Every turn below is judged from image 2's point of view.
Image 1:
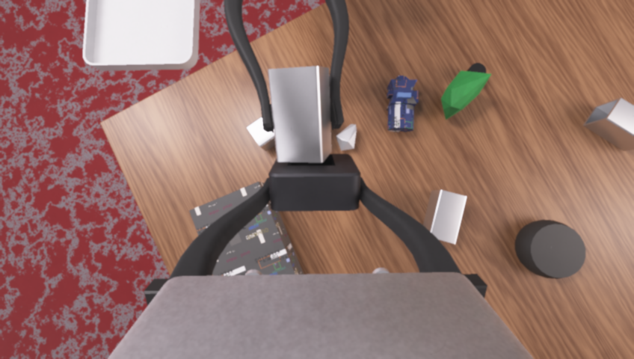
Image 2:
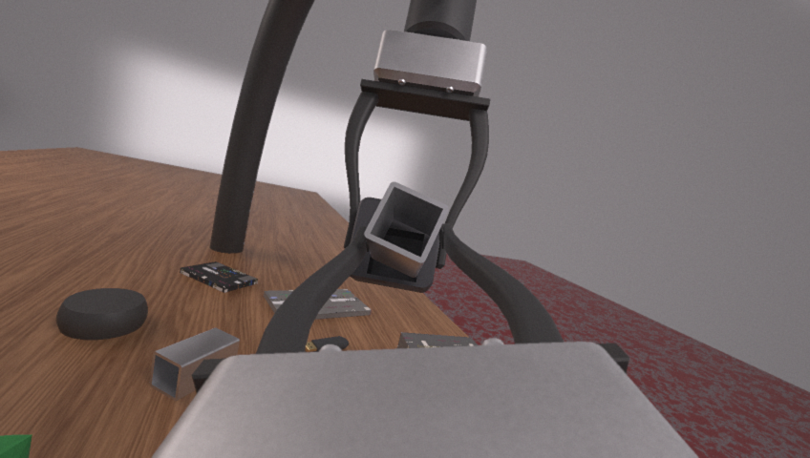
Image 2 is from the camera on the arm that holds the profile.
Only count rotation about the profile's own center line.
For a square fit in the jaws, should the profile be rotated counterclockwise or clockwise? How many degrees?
27° counterclockwise

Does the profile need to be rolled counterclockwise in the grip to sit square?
yes

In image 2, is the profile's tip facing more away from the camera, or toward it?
away
